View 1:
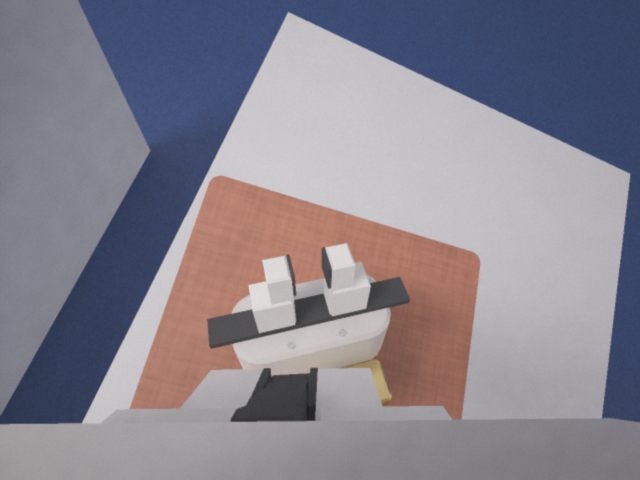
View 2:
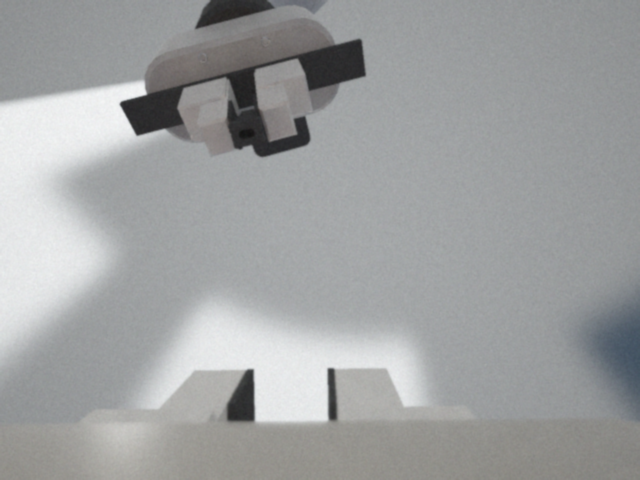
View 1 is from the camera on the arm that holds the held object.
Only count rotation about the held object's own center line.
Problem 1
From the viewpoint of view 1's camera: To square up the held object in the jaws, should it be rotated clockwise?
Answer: yes

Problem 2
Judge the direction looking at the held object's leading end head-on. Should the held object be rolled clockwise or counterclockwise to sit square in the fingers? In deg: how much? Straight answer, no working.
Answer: counterclockwise, 2°
